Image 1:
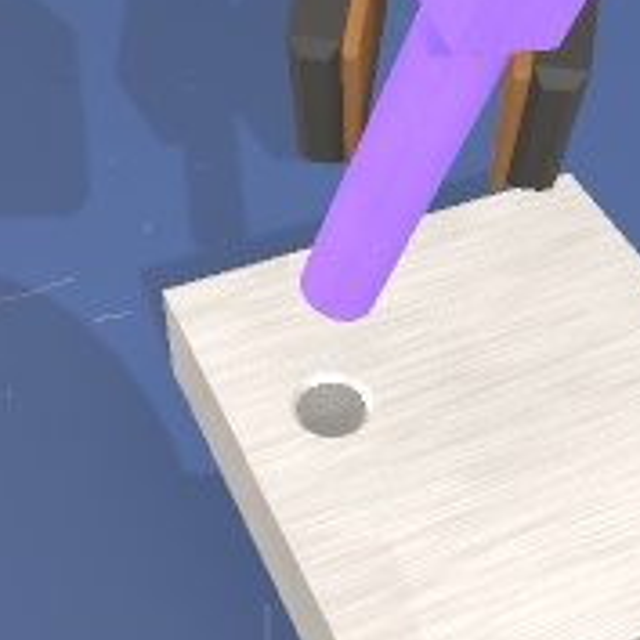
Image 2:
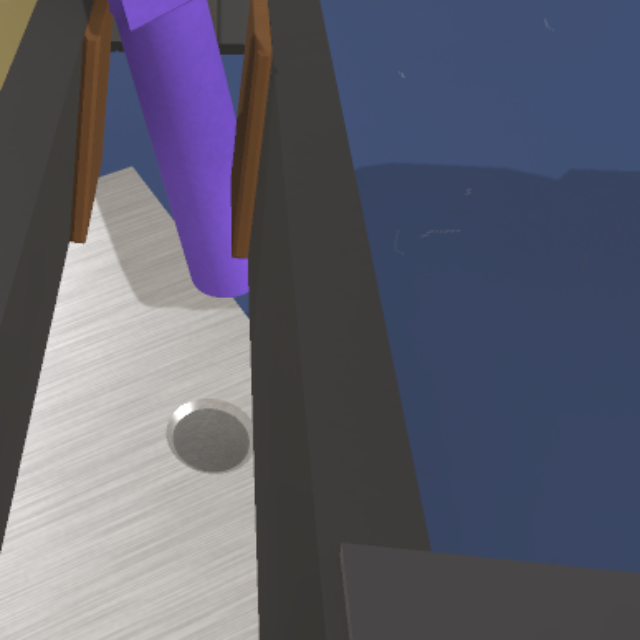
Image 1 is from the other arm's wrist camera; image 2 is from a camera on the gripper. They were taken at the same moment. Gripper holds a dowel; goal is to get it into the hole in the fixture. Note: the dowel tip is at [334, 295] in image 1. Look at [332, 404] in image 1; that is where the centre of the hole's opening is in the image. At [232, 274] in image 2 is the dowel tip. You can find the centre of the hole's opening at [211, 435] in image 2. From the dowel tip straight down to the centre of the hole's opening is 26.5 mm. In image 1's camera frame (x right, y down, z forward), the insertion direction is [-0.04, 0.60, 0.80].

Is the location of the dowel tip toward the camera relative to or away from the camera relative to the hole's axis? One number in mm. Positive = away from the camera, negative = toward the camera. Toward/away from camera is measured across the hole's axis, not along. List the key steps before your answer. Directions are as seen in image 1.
Image 1: leading end at [334, 295], hole at [332, 404]
Image 2: leading end at [232, 274], hole at [211, 435]
Let g be the gap along the axis, d the offset away from image 1's camera, and s the offset to the right in image 1
s ≈ -0.4 mm
In image 1 it looks 13.3 mm out along the axis: 0.62 g + 0.78 d = 13.3
In image 2 it looks 19.0 mm out along the axis: 0.59 g - 0.79 d - 0.16 s = 19.0
Solving: g = 26.6 mm, d = -4.1 mm
=> -4.1

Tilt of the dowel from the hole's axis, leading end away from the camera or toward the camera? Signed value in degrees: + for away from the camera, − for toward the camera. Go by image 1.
4

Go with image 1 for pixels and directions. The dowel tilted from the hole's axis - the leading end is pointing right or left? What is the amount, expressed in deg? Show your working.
Leading end at [334, 295]
30 mm back along its center line: [425, 112]
If it were straight, that would be at [344, 86]
The difference has a component of 82.2 px right
At about 9.94 px/mm, that's 82.2 / 9.94 = 8.3 mm
Its upper end leans asin(8.3 / 30) = 16° that way, so its leading end points left
=> Left, 16°
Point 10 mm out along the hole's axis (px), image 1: [334, 359]
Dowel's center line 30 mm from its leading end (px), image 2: [179, 80]
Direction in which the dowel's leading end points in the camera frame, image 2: [0.23, 0.74, 0.63]
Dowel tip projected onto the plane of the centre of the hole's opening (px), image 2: [212, 410]
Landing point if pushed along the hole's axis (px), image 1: [328, 427]

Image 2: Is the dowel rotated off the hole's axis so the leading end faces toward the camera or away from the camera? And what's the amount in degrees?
0°

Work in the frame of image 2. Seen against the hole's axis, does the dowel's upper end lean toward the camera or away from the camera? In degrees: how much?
0°
